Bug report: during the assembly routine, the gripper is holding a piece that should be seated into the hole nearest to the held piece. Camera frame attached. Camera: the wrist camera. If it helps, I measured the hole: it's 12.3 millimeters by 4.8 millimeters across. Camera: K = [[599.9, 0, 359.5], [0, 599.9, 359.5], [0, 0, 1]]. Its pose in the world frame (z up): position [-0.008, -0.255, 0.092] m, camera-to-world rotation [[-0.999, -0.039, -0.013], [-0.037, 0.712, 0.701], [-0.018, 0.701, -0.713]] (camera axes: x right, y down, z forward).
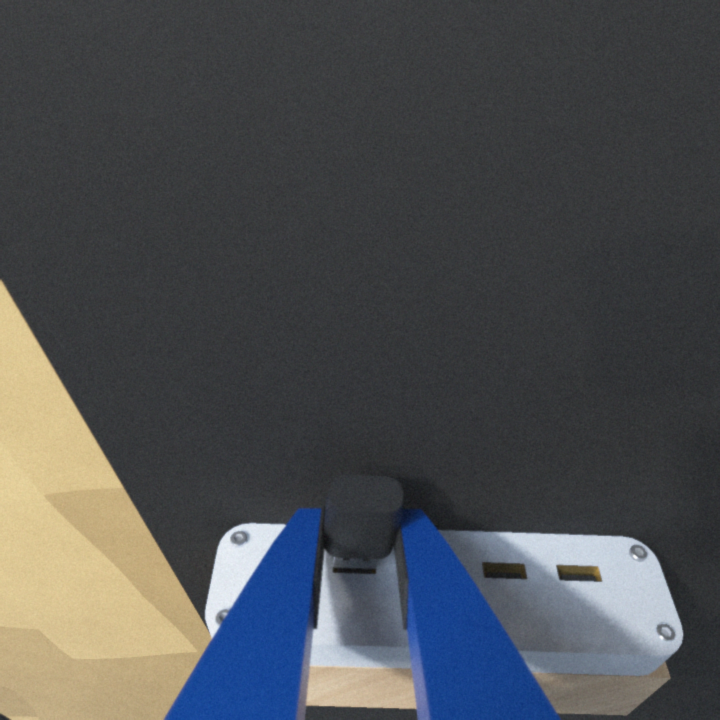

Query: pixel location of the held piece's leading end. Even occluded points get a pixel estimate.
(354, 560)

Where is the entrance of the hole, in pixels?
(354, 565)

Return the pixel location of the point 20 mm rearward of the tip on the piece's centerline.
(360, 526)

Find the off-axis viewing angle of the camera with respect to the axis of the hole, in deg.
27°

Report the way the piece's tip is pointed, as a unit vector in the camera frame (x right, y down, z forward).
[-0.08, 0.68, 0.73]

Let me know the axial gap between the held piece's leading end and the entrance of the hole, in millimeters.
3.0 mm

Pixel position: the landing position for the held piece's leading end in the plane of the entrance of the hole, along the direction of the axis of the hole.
(354, 565)

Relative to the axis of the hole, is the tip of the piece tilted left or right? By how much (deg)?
Left, 3°

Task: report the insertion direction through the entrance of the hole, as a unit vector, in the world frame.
[0.00, 1.00, 0.00]

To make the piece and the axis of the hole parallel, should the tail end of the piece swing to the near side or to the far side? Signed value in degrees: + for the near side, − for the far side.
-2

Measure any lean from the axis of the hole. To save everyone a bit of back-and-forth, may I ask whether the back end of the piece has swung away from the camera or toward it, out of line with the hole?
Toward

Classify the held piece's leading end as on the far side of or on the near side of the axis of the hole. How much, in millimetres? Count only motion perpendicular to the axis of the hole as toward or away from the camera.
0.0 mm

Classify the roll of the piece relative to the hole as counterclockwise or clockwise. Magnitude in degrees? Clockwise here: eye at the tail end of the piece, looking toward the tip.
Counterclockwise, 1°

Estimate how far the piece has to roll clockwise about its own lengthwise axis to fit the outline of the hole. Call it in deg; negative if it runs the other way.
1

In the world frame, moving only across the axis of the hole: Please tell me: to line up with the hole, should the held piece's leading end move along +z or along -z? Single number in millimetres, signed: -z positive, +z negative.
0.0

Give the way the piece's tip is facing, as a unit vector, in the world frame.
[0.05, 1.00, -0.04]

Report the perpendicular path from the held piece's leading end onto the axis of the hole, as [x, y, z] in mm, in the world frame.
[-0.1, 0.0, 0.0]
